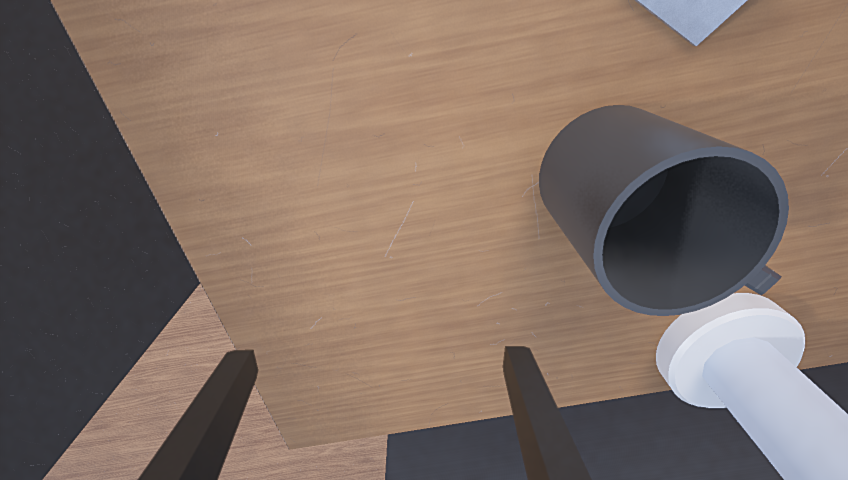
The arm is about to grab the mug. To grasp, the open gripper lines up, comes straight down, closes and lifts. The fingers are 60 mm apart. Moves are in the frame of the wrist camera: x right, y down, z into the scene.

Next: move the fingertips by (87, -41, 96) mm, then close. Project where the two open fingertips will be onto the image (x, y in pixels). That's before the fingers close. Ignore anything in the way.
(523, 213) and (650, 212)

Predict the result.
It's held firmly, and lifts cleanly.

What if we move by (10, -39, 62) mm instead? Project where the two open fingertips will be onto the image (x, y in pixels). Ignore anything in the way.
(344, 215) and (498, 214)

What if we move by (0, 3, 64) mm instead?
(320, 322) and (473, 320)
